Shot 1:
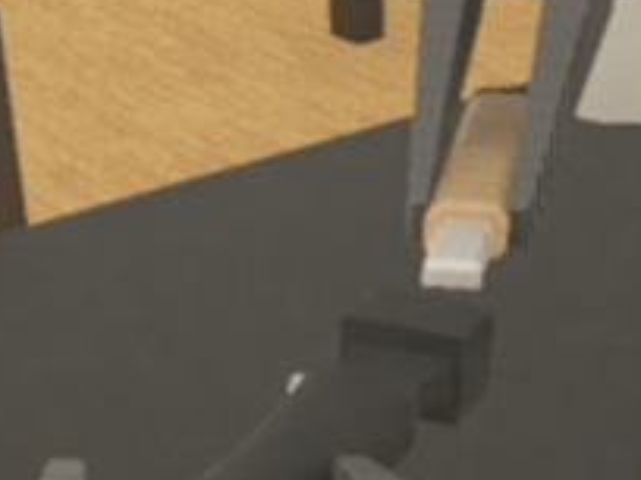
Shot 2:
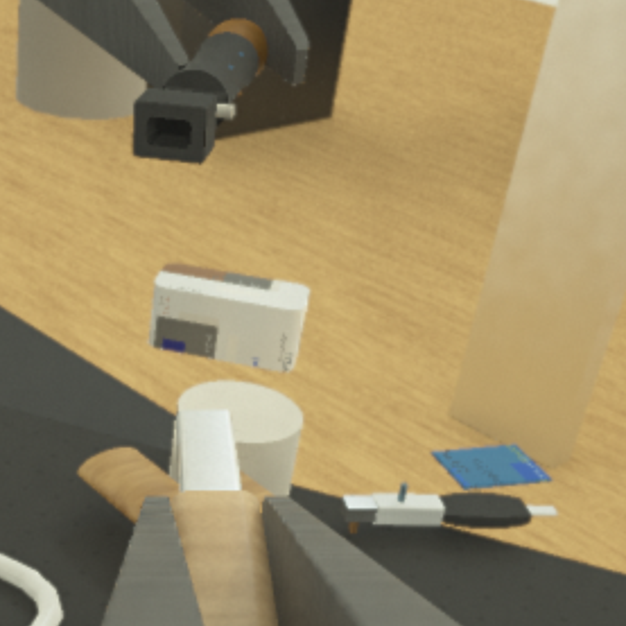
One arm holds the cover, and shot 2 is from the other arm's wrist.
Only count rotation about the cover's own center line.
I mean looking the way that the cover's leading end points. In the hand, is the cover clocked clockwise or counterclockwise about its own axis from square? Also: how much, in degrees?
4 degrees counterclockwise
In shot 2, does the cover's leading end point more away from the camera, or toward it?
toward
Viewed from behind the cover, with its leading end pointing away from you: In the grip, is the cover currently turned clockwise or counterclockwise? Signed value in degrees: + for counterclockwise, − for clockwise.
+4
